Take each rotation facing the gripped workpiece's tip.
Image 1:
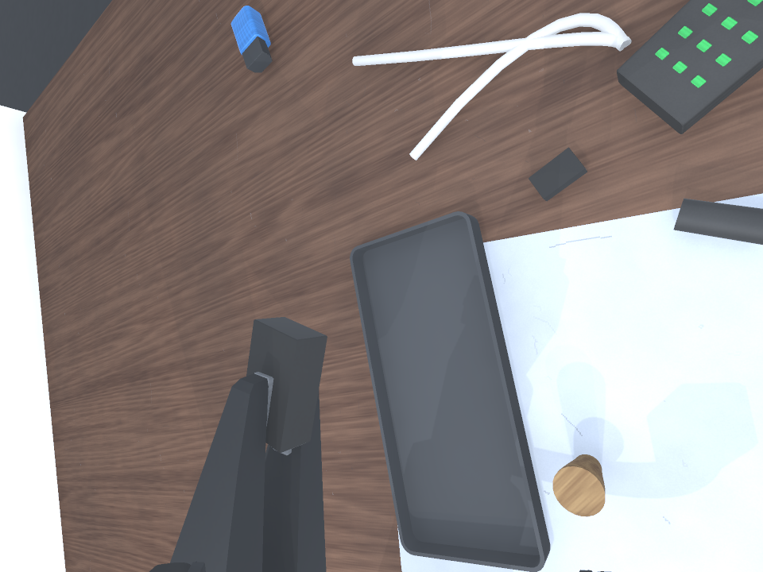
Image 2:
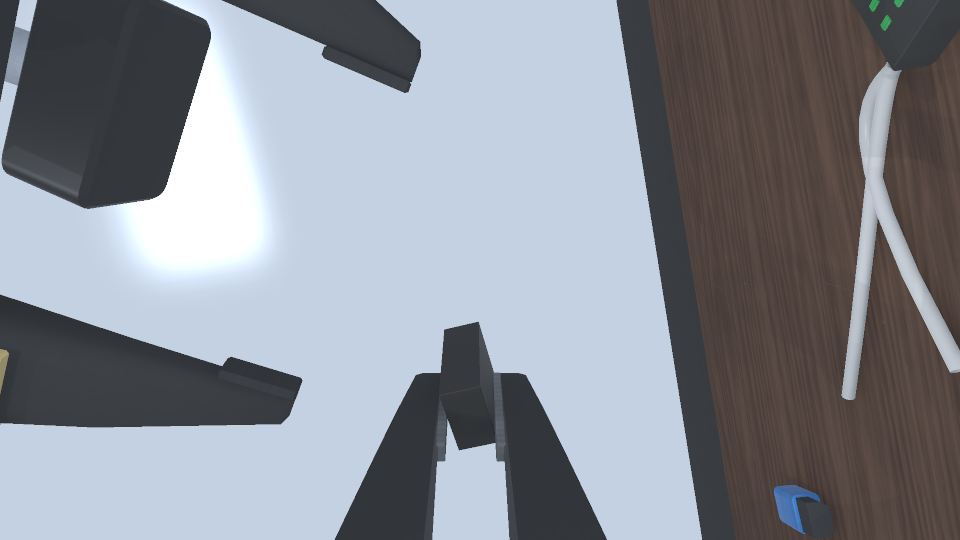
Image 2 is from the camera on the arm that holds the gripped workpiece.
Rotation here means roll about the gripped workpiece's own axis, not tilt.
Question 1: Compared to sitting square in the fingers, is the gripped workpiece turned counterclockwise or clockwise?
Clockwise
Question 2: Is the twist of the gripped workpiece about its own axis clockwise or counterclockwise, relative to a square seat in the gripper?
Clockwise
